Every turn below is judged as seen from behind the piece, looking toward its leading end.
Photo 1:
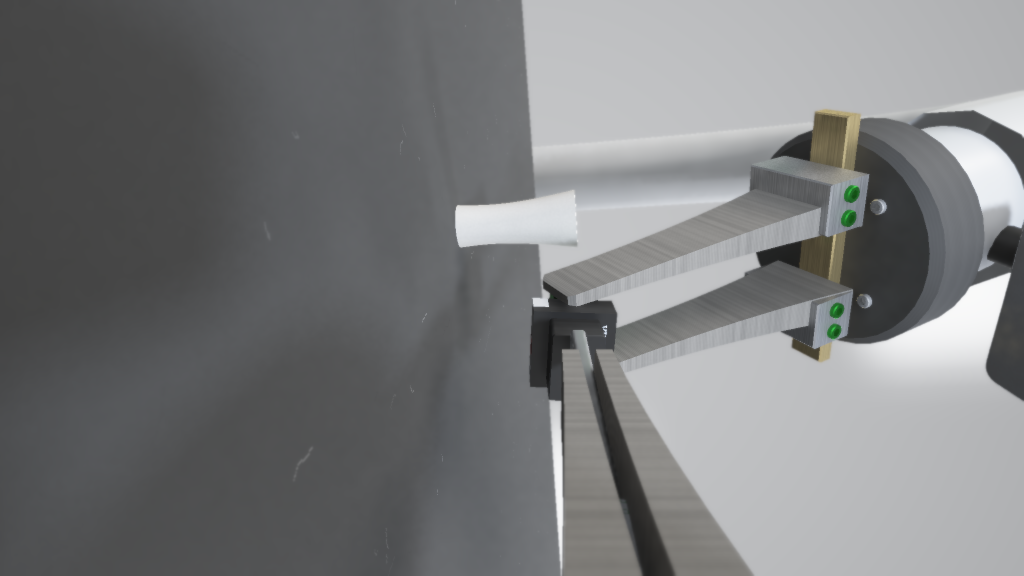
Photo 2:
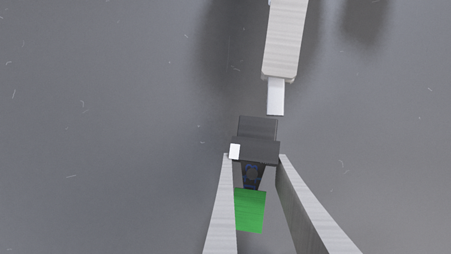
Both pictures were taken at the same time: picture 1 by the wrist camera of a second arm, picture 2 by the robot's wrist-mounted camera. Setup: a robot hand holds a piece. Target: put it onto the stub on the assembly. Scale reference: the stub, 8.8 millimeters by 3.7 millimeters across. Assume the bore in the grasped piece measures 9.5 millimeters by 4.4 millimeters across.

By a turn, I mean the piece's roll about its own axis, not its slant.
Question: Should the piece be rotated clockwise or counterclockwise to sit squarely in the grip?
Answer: clockwise
